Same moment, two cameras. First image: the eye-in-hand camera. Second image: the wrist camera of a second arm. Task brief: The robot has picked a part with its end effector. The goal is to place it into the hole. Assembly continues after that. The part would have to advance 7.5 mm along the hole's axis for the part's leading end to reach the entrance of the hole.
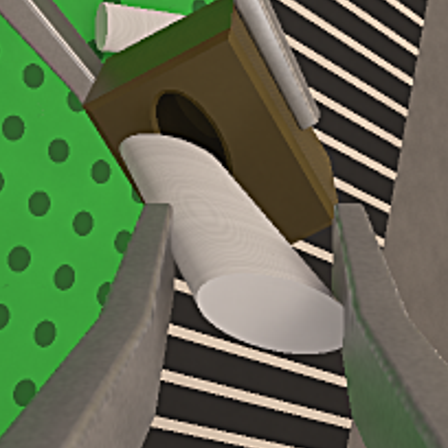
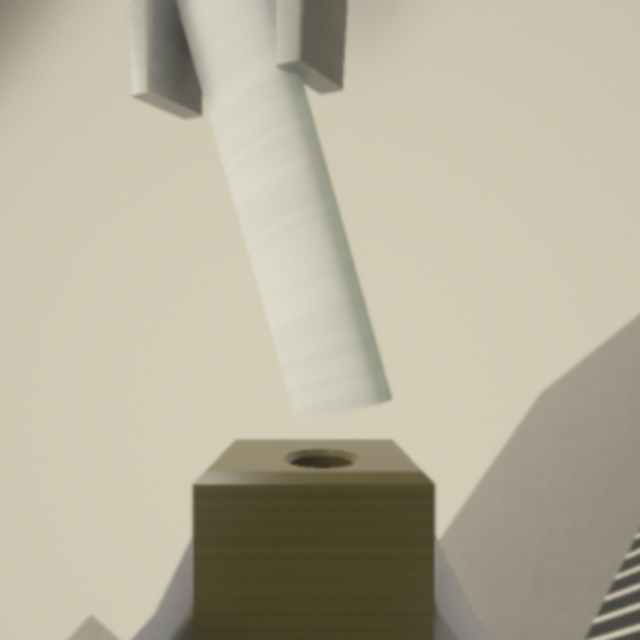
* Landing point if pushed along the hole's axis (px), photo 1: [175, 147]
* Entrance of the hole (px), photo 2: [321, 457]

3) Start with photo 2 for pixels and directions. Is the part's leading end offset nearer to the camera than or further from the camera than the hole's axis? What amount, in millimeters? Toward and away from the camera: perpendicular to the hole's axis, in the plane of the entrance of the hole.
Nearer, 1 mm

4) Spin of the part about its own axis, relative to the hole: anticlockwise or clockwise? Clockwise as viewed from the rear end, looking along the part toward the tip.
Anticlockwise

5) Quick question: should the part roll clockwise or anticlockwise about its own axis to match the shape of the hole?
Clockwise
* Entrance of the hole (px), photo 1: [191, 142]
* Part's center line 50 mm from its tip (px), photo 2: [255, 105]

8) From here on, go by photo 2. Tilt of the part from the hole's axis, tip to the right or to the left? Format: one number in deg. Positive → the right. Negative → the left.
+16
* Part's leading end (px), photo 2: [342, 411]
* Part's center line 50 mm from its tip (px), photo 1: [234, 251]
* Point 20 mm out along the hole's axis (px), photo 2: [321, 332]

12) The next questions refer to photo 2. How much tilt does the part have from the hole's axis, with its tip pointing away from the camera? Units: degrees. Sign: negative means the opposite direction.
-1
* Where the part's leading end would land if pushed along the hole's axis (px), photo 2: [342, 458]

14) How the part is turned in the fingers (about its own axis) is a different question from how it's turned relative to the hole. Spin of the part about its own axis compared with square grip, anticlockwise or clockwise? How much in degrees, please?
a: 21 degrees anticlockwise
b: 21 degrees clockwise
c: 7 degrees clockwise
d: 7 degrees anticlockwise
b
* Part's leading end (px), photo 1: [172, 161]
